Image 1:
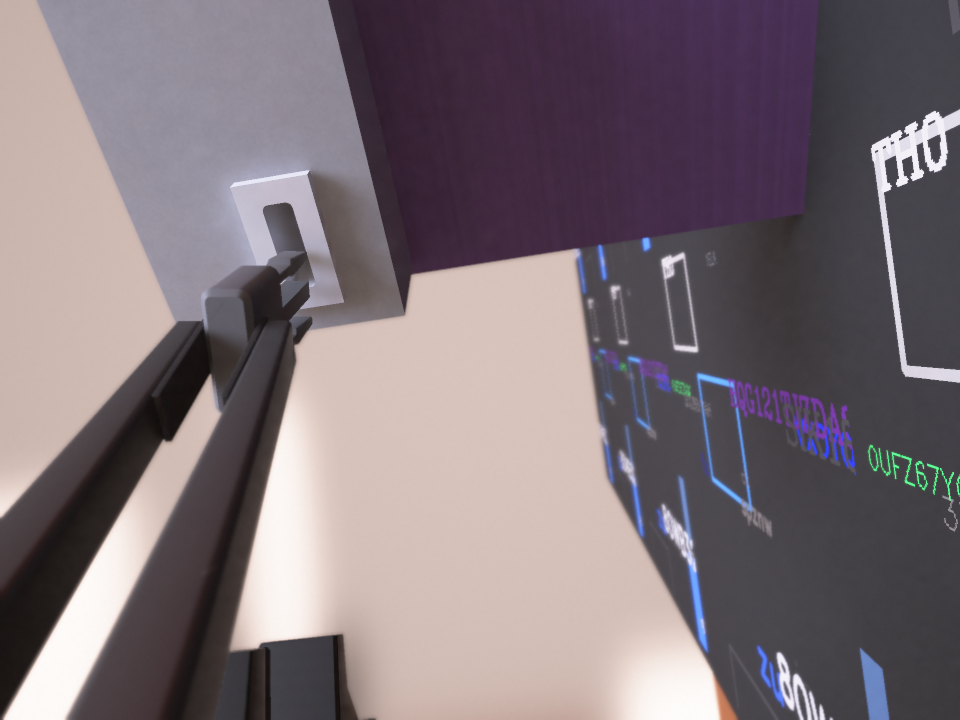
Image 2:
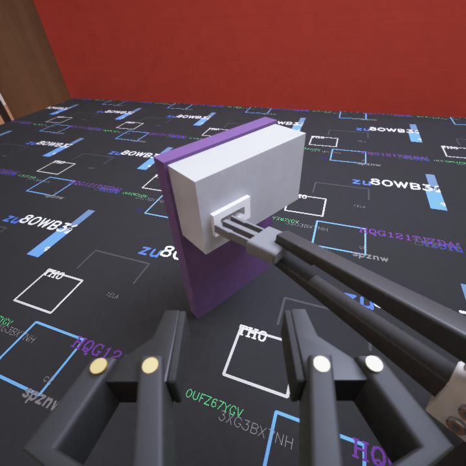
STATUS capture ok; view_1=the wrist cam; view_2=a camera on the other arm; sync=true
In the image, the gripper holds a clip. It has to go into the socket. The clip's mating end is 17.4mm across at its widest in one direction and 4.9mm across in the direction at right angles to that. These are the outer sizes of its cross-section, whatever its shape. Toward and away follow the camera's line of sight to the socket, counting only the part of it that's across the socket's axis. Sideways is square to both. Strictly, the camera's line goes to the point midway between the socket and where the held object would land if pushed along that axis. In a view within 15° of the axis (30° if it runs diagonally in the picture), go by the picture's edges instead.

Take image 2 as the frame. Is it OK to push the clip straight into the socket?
No. Tilt the clip's back end 8.6° down in the image and 6.0° toward the camera, pivoting on its tip. Roll it 9.6° counterclockwise, as seen from its back end. Shift the clip 0.6 cm up in the image and 0.6 cm away from the camera. Then guide it straight in.
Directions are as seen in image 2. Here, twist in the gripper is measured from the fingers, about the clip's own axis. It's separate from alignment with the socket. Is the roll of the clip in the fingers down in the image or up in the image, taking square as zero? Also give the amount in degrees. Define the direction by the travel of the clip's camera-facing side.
up, 0.2°
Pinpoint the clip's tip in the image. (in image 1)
(298, 288)
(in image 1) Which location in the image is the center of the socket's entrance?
(289, 247)
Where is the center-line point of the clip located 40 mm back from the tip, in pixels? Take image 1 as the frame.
(231, 356)
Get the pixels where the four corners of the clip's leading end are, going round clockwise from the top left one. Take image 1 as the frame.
(282, 251), (306, 251), (312, 324), (289, 324)
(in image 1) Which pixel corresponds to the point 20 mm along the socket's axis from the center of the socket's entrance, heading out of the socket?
(266, 290)
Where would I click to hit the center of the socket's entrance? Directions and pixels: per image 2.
(233, 216)
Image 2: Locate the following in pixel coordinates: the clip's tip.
(223, 223)
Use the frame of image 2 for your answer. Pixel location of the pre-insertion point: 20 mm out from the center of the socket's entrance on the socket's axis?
(256, 232)
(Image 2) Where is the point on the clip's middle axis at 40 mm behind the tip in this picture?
(284, 250)
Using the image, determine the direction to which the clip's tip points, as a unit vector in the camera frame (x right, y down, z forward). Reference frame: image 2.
[-0.78, -0.36, 0.52]
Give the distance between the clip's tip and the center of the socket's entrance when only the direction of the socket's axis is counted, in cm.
0.2 cm
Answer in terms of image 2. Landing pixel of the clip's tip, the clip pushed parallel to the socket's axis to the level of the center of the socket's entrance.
(222, 222)
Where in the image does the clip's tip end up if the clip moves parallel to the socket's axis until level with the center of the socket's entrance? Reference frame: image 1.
(299, 285)
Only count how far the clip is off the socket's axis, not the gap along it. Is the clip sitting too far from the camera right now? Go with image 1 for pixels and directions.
Yes
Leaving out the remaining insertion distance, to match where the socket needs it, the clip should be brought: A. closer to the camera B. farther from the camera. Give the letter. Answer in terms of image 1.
A
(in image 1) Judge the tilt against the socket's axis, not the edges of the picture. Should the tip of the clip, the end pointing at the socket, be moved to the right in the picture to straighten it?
No
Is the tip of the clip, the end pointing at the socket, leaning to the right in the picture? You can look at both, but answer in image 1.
Yes
